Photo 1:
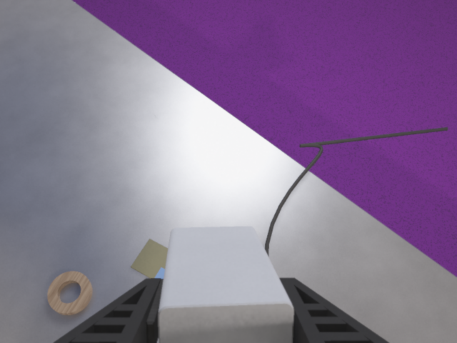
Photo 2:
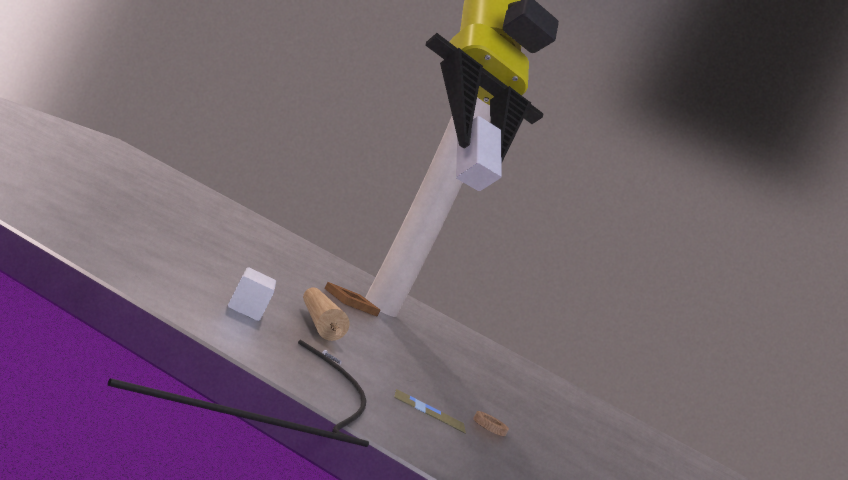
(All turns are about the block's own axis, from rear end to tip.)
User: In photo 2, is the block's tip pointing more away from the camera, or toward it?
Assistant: Toward

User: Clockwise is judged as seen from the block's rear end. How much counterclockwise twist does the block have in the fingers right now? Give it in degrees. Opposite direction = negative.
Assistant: 0
